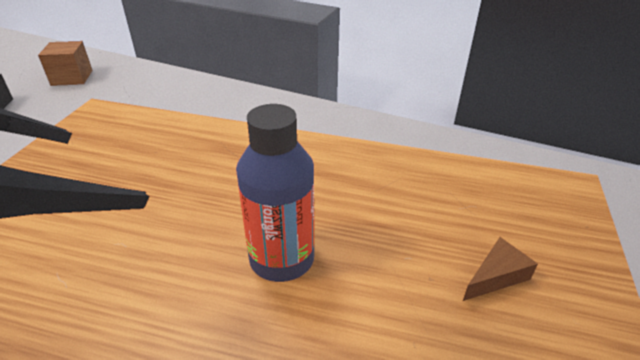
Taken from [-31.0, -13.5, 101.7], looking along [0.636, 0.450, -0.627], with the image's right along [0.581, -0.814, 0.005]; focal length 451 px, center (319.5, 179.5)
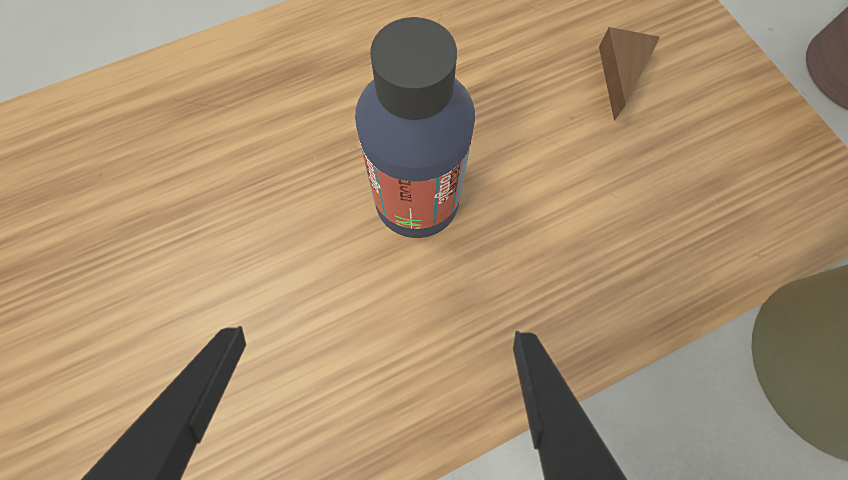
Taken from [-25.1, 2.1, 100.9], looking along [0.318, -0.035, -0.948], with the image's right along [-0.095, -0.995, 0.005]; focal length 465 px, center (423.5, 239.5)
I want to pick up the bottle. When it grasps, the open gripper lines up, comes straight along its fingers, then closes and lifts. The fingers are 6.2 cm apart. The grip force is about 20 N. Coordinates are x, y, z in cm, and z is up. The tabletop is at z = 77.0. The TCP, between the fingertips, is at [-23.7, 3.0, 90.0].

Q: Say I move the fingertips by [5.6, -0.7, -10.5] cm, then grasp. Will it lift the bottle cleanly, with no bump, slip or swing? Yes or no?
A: No

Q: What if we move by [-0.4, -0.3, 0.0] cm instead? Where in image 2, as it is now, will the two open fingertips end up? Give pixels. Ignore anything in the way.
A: [259, 353] and [532, 357]

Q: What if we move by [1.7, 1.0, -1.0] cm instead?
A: [222, 279] and [459, 283]
